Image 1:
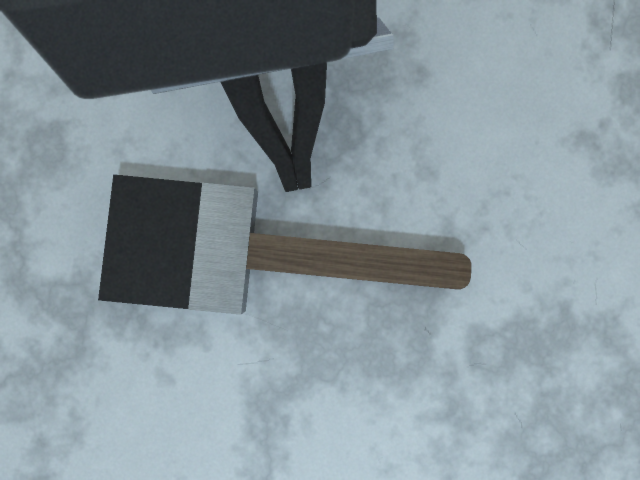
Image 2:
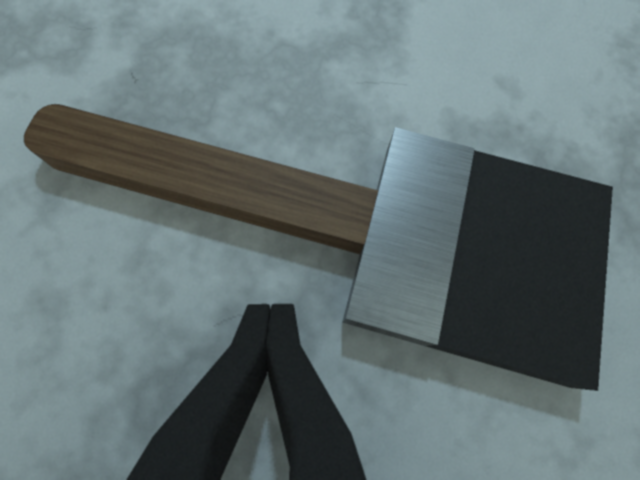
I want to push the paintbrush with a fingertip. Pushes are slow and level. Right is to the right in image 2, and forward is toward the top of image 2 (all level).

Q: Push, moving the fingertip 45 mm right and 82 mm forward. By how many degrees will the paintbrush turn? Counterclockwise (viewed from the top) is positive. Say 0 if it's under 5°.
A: -43

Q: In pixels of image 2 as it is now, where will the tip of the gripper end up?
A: (406, 84)

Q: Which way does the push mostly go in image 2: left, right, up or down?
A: up

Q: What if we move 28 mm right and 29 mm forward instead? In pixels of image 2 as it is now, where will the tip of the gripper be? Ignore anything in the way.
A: (365, 227)
